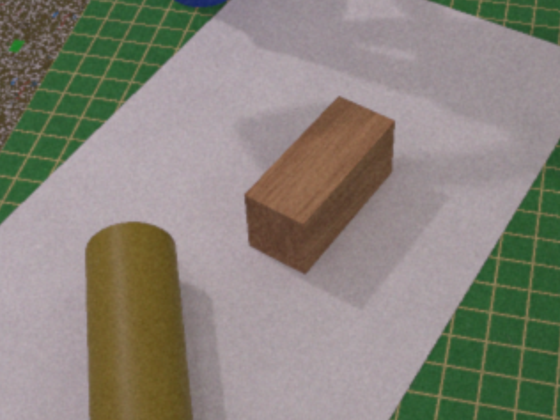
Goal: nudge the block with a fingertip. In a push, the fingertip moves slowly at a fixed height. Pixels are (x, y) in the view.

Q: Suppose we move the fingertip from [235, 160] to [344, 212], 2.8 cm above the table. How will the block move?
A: It slides, and turns counterclockwise by about 55° (seen from above).
